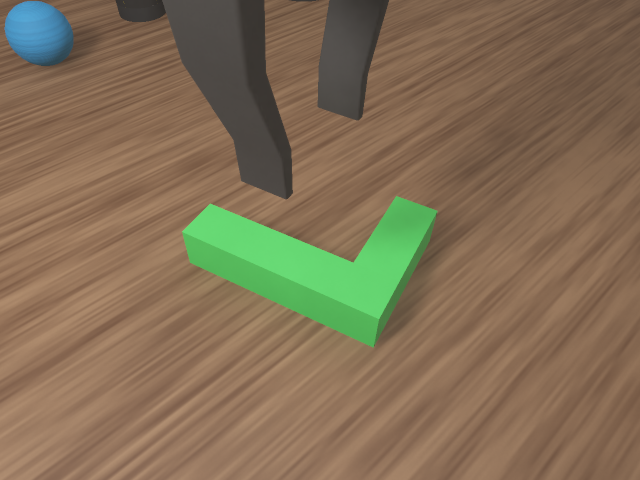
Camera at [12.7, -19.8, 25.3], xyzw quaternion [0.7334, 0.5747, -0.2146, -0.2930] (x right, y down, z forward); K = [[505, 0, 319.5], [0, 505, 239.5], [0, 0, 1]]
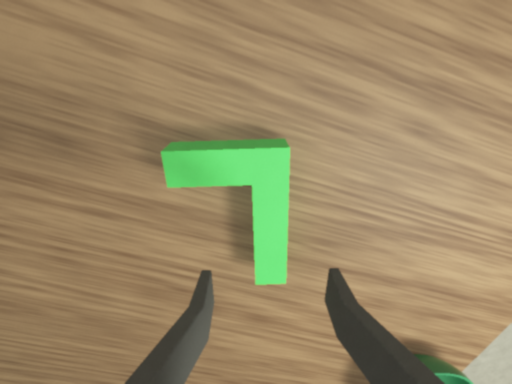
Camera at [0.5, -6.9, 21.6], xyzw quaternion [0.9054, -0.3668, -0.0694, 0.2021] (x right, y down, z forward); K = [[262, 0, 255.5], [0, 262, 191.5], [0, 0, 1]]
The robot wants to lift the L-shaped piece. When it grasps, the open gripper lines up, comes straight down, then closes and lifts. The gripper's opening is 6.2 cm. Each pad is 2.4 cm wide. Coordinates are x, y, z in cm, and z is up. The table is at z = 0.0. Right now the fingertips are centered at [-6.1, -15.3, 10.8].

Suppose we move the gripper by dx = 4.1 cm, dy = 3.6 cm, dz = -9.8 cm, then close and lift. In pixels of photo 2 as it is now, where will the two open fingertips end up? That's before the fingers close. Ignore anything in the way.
[230, 143] and [307, 142]

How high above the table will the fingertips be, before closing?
1.0 cm

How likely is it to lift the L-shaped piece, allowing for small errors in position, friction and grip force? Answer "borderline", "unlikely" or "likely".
unlikely

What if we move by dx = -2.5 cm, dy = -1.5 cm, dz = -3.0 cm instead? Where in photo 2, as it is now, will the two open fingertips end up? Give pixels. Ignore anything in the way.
[209, 286] and [299, 284]

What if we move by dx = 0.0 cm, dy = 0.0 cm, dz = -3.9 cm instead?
[220, 243] and [311, 242]
